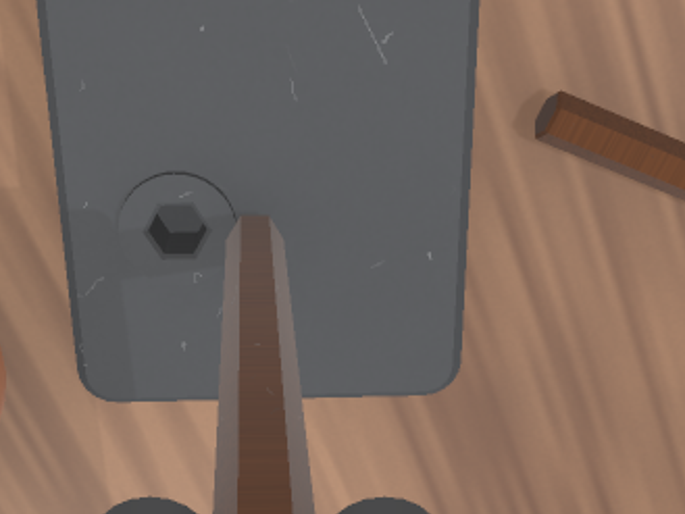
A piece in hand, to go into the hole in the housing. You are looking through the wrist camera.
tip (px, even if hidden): (254, 238)
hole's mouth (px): (177, 231)
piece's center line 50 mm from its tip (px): (261, 429)
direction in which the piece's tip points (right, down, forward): [-0.02, -0.36, 0.93]
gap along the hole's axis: 1.2 mm
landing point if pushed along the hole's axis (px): (255, 235)
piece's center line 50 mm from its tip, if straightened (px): (246, 448)

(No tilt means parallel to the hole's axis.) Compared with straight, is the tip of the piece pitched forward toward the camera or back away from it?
The tip is pitched back away from the camera.

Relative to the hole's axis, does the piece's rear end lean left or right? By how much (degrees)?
right, 1 deg

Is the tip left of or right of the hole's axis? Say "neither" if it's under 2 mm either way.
right

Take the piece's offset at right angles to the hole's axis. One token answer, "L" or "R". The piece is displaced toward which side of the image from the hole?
R
